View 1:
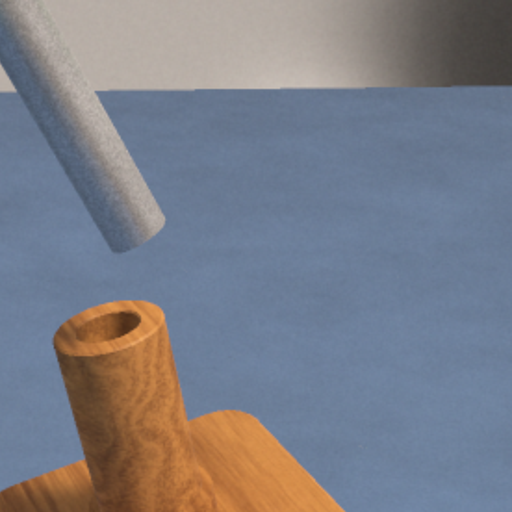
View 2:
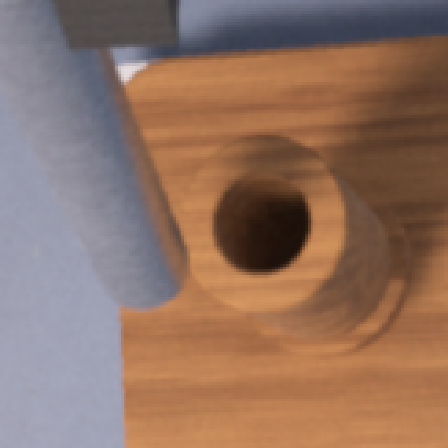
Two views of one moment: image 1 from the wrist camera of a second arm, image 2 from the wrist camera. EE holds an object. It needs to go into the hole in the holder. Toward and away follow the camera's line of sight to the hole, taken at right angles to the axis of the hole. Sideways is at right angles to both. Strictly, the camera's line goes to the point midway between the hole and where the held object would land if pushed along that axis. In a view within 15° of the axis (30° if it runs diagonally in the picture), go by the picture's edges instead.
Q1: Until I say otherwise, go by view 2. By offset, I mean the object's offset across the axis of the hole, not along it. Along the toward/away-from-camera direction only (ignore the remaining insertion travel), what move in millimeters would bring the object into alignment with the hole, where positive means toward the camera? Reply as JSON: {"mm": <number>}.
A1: {"mm": 4}
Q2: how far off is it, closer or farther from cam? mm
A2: farther, 4 mm
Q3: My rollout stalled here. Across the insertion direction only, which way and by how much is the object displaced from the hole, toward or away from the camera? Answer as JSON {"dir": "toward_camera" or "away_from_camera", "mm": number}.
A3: {"dir": "away_from_camera", "mm": 4}
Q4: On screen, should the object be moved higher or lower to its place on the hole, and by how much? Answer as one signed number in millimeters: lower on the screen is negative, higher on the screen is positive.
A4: +11 mm
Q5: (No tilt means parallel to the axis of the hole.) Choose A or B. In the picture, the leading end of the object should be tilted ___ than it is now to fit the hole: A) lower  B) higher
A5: B
